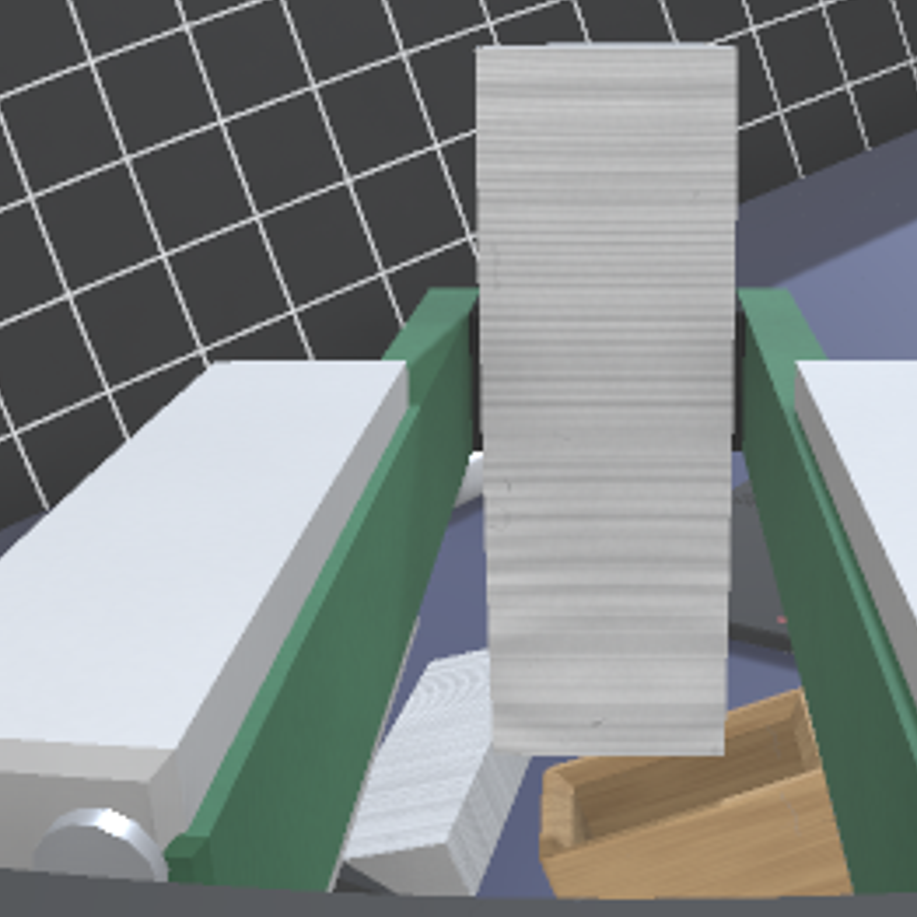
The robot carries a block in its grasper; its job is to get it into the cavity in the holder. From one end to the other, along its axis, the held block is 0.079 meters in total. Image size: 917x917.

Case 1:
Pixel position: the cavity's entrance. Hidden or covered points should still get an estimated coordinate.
(680, 770)

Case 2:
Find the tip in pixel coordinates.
(609, 729)

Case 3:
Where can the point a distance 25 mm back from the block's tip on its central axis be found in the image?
(608, 533)

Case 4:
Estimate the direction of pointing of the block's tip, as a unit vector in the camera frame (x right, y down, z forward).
[0.00, 0.97, 0.24]

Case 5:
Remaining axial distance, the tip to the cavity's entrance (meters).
0.008 m

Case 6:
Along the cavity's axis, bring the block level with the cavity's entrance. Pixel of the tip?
(631, 784)

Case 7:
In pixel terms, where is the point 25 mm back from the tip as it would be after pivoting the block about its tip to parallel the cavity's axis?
(537, 545)

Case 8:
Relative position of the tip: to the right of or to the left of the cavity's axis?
left

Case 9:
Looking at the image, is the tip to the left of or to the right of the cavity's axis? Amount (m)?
left, 0.006 m

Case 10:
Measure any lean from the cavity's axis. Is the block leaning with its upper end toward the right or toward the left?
Its upper end is leaning toward the right.

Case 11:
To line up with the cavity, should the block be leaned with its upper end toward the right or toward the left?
Its upper end should be leaned toward the left.
